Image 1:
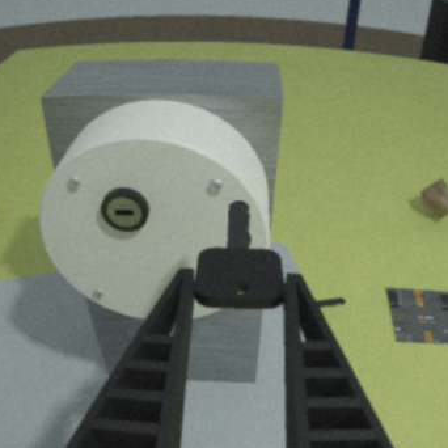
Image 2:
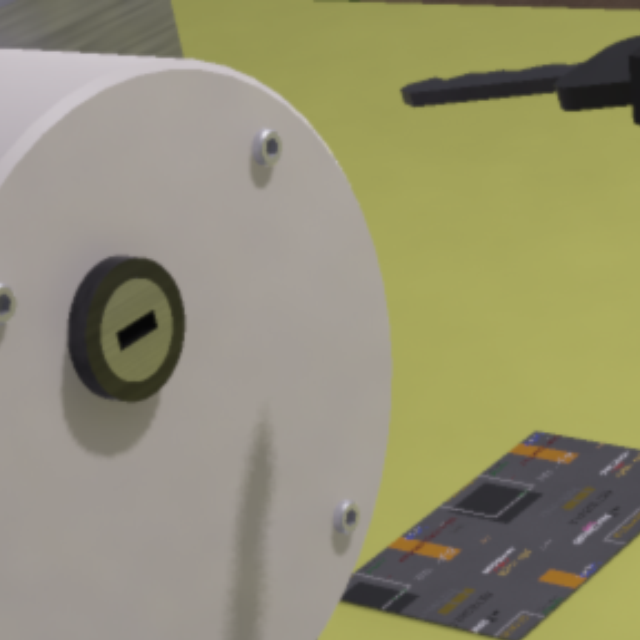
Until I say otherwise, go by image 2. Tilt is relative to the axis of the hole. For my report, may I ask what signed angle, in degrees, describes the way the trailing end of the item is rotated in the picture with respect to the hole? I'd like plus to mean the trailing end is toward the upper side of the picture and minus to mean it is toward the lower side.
+7.6°

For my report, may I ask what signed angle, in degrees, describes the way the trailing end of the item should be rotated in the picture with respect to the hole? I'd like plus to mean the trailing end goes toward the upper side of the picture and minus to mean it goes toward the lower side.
-7.6°

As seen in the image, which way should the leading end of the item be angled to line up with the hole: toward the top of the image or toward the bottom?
top

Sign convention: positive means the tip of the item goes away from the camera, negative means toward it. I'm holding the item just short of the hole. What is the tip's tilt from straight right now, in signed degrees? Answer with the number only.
2.2

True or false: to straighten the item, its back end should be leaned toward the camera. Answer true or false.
false

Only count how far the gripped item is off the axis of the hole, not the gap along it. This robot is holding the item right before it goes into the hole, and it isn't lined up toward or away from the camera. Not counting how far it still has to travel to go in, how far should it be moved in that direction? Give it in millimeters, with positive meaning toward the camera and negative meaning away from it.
+29 mm

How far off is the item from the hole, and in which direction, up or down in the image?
32 mm up

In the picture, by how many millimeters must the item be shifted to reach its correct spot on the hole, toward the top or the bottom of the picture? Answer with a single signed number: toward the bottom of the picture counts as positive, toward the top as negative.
+32 mm

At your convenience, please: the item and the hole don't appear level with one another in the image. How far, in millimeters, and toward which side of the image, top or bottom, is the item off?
Toward the top, 32 mm
